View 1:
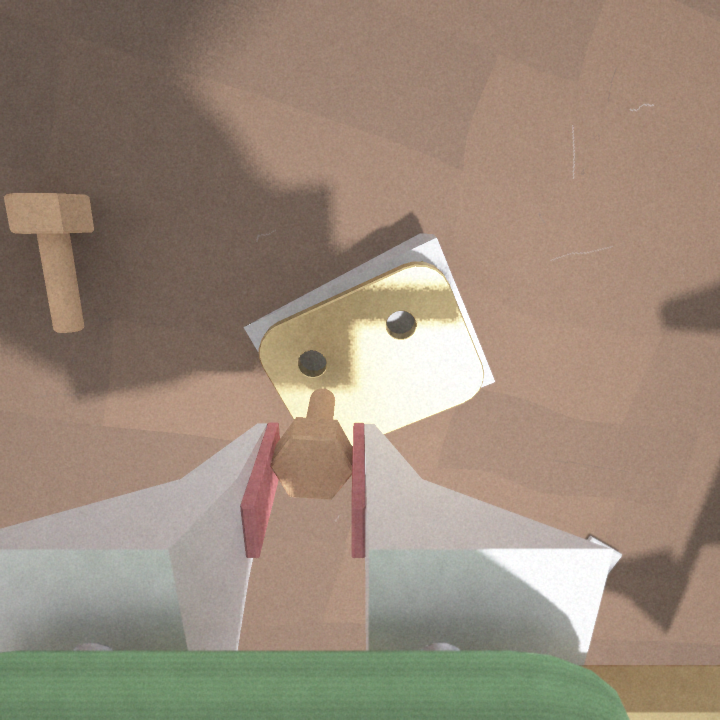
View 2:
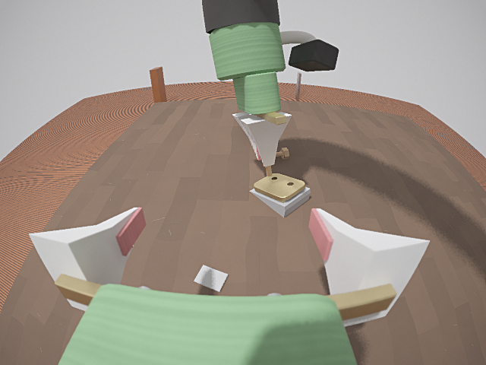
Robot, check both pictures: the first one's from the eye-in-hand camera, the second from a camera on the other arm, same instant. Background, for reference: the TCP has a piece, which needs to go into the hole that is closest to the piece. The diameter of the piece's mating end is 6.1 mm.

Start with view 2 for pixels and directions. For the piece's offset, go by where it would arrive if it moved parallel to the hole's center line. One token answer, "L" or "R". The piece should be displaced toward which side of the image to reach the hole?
R

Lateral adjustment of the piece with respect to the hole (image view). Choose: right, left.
Right

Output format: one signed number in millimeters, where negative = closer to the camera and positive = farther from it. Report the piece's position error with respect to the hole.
-4.7

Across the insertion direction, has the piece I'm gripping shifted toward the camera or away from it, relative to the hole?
It has shifted toward the camera.
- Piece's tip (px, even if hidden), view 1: (322, 398)
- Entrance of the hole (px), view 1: (312, 364)
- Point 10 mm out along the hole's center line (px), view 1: (308, 381)
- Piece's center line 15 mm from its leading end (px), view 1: (317, 430)
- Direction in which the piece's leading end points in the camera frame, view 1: [0.00, -0.39, 0.92]
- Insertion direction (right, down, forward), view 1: [0.01, -0.39, 0.92]
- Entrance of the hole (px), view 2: (274, 178)
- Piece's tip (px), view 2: (269, 175)
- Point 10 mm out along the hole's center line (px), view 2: (273, 170)
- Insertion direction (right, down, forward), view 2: [0.17, 0.88, 0.44]
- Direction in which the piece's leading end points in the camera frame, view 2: [0.17, 0.88, 0.45]
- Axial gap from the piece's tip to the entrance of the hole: 6.6 mm
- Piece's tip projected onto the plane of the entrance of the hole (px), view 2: (270, 180)
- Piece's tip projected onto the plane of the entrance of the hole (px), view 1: (324, 387)

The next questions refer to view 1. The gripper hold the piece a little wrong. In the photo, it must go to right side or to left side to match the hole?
Left side

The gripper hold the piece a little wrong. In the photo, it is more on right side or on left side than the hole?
Right side
